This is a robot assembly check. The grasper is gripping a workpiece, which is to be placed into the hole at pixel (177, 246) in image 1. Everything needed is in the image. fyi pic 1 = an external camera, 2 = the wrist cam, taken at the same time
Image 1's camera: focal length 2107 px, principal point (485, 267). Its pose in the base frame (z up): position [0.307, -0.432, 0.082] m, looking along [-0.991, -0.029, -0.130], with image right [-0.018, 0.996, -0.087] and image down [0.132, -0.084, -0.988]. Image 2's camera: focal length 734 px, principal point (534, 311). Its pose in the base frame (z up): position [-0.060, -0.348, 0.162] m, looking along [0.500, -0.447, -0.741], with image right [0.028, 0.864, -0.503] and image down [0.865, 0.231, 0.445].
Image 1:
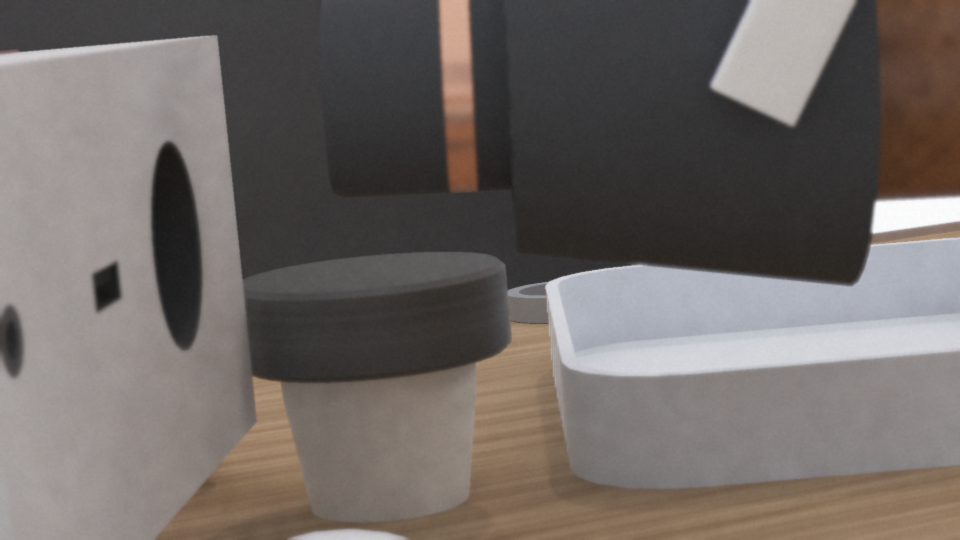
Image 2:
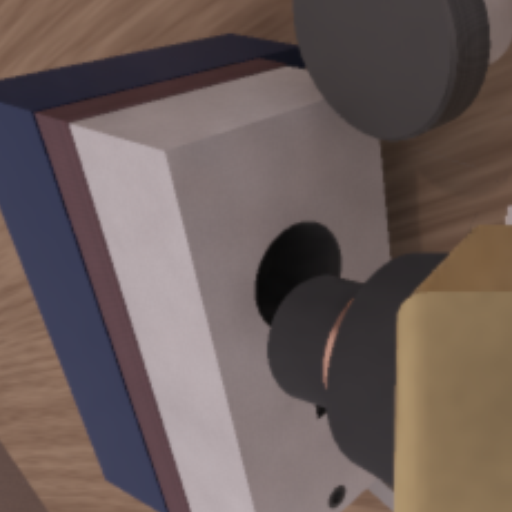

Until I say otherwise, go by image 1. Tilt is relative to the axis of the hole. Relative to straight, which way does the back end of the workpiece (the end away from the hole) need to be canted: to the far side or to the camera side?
Camera side
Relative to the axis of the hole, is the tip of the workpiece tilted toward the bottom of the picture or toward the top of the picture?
up
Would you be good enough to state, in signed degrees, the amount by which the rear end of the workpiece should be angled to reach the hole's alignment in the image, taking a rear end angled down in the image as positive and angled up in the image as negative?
-1.8°
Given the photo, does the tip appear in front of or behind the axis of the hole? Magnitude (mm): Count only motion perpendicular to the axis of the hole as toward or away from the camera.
1 mm in front
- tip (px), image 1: (329, 96)
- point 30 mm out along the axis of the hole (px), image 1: (395, 228)
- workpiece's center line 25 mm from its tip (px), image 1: (514, 87)
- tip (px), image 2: (313, 336)
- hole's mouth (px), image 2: (301, 277)
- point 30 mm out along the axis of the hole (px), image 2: (395, 311)
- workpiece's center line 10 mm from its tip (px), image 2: (349, 346)
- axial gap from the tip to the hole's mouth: 23 mm
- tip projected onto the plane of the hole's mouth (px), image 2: (241, 307)
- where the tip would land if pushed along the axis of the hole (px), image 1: (164, 110)
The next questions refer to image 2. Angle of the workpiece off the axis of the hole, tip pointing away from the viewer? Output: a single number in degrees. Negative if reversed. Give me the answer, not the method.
1.5
